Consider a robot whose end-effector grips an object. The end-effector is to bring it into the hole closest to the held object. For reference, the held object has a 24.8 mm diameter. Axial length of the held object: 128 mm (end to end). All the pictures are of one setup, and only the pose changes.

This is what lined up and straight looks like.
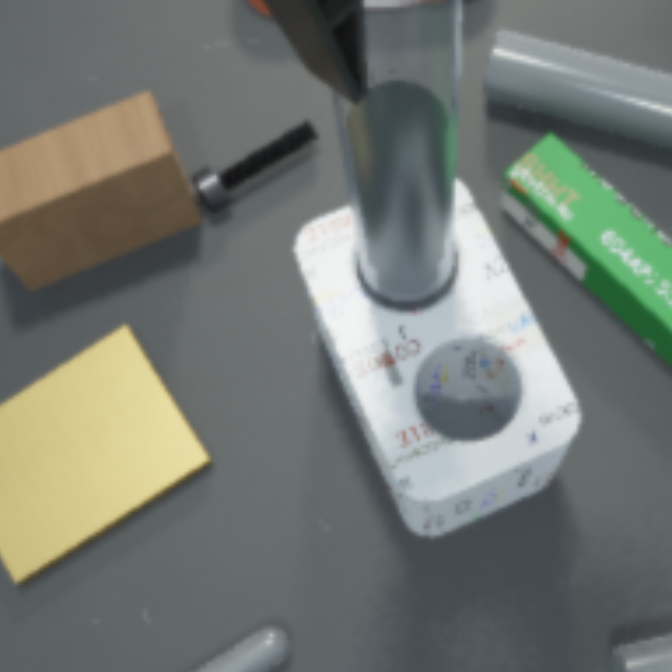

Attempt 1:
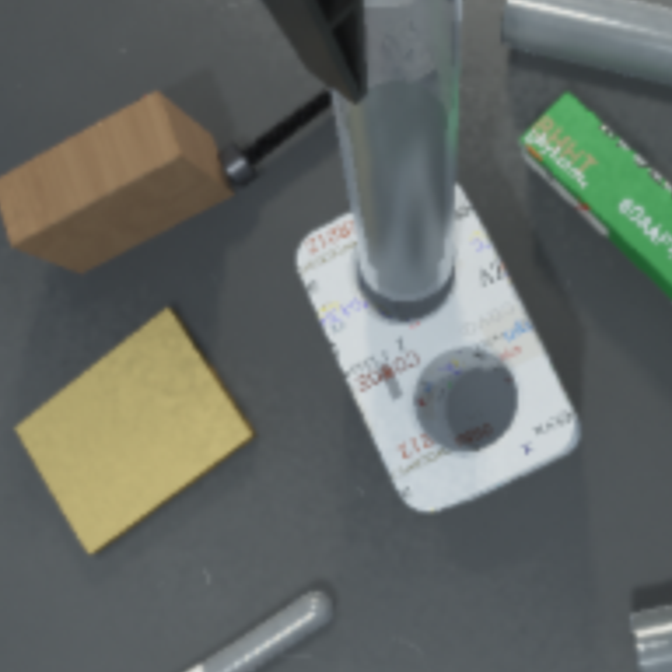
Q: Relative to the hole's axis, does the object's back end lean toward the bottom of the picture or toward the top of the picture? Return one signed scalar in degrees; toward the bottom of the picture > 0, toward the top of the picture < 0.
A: -12
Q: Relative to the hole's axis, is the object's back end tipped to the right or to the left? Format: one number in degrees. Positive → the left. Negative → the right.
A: -9
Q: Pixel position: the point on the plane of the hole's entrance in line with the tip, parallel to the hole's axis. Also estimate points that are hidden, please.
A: x=409, y=262
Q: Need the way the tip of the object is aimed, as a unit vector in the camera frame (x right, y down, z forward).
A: [0.00, 0.43, 0.90]

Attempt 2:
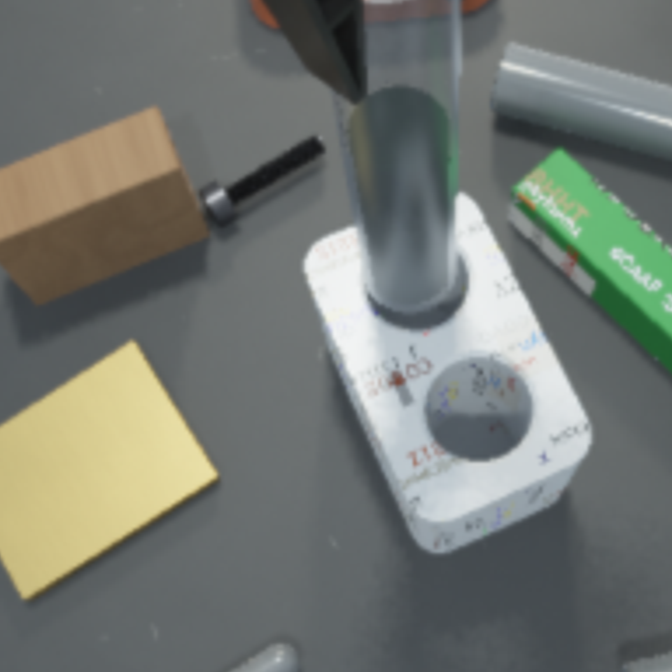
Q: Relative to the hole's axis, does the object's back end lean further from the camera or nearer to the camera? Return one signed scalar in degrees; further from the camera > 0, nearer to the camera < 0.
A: 2
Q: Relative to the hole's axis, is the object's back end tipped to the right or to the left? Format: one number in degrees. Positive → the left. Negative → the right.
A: 0
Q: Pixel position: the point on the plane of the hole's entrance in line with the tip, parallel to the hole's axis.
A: x=409, y=273
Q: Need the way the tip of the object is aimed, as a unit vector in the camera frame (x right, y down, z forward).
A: [0.01, 0.46, 0.89]

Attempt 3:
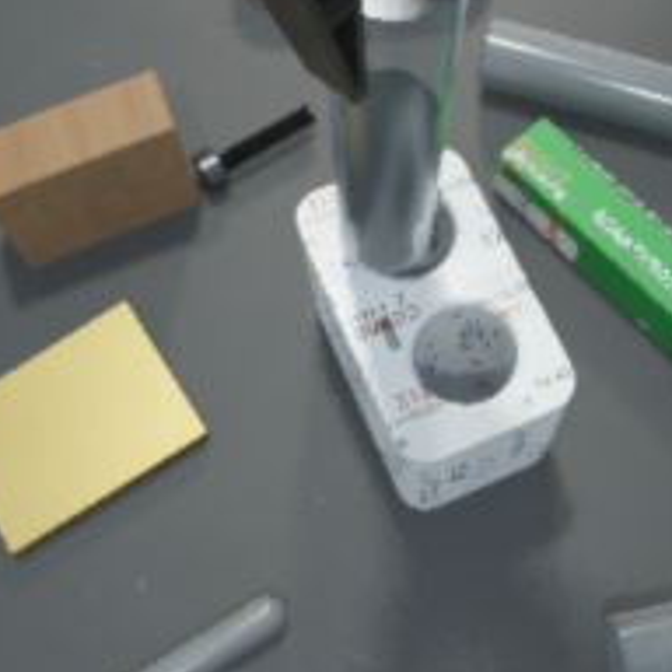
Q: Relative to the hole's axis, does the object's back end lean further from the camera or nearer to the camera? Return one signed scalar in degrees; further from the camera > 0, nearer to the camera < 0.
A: -6
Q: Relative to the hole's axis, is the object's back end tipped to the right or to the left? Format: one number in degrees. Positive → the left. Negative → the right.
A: -2
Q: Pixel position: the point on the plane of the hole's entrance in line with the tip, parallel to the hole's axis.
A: x=385, y=238
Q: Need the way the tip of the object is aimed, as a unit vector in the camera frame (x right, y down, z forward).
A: [-0.06, 0.37, 0.93]

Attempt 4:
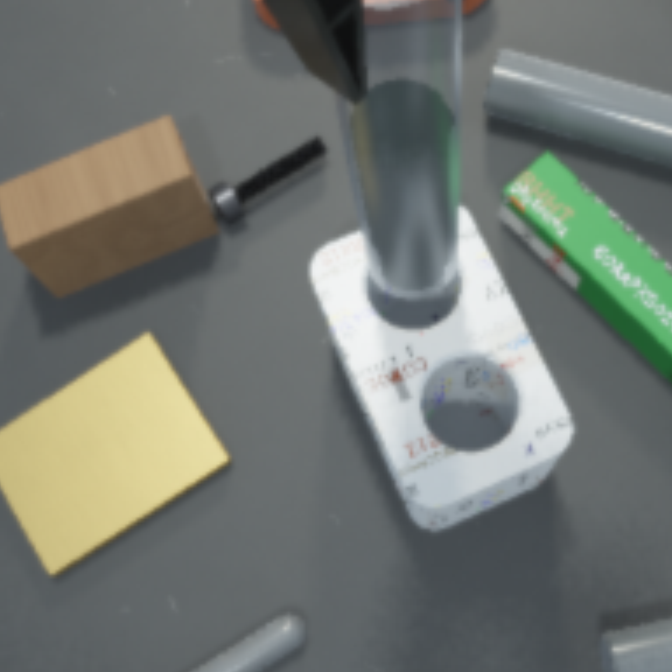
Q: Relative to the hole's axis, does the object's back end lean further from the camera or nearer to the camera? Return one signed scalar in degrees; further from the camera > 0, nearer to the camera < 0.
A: 2
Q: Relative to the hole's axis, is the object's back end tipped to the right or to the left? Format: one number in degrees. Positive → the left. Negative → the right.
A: 1
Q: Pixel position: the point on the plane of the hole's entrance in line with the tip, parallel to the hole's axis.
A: x=414, y=286
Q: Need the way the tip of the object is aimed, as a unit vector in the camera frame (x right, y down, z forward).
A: [0.01, 0.43, 0.90]

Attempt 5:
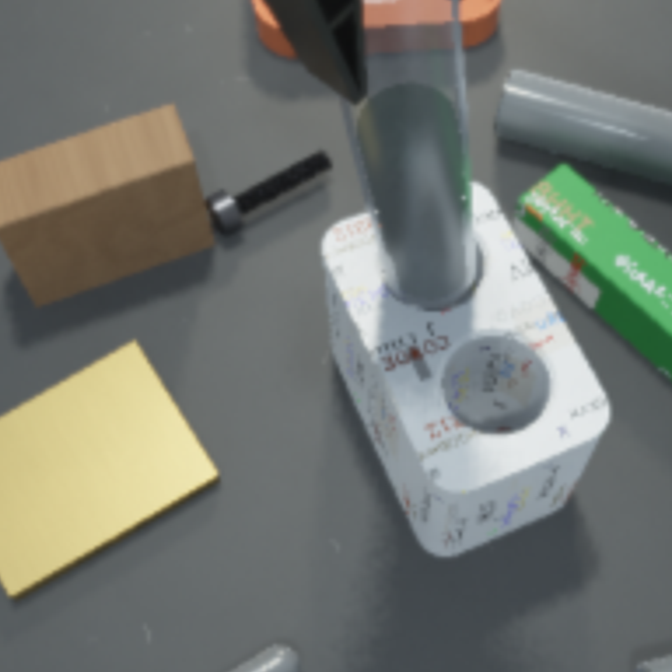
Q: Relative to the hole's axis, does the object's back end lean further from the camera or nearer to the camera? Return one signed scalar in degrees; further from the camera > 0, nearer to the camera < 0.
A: -7
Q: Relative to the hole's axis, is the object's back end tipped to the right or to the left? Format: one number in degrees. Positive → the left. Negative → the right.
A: 6
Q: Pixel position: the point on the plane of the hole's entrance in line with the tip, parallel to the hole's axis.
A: x=429, y=269
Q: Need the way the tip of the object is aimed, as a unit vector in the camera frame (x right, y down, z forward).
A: [0.06, 0.45, 0.89]

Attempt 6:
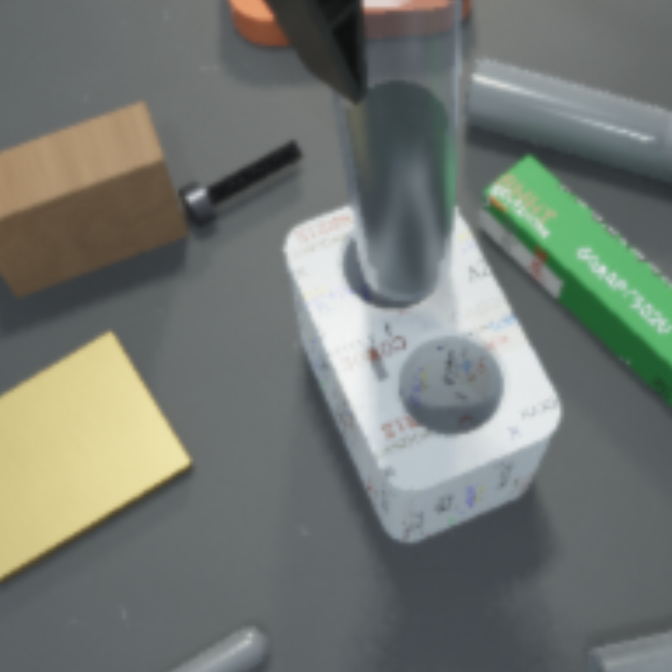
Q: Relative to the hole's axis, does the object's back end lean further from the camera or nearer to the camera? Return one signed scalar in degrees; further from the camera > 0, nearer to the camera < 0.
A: -4
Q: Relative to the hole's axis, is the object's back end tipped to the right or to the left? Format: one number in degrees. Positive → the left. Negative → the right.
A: 2
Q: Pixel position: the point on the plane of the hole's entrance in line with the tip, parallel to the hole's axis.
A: x=405, y=275
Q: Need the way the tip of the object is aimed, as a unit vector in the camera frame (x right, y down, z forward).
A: [0.00, 0.43, 0.90]

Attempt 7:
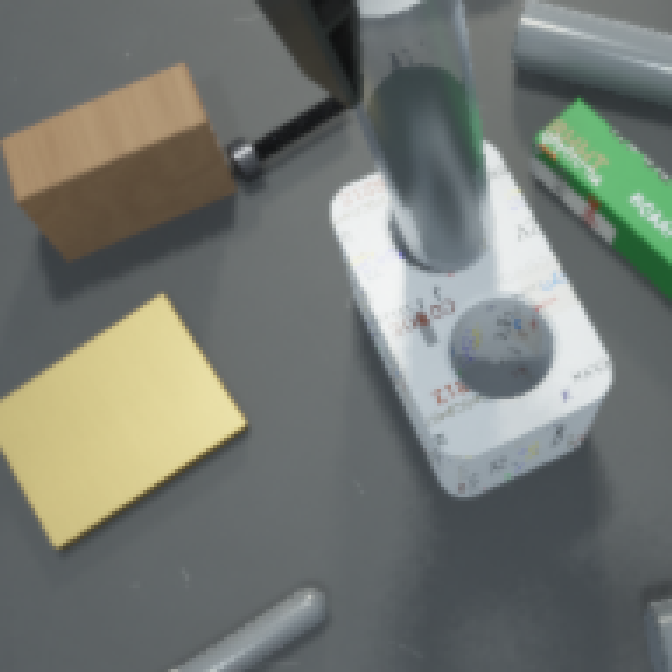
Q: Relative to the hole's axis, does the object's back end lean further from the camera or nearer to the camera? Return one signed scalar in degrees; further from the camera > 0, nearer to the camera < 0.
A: -3
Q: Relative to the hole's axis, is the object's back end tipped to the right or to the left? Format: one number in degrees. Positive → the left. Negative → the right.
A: 4
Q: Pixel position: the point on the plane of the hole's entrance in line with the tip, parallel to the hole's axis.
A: x=450, y=231
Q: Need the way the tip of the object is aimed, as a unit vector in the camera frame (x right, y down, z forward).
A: [0.10, 0.36, 0.93]
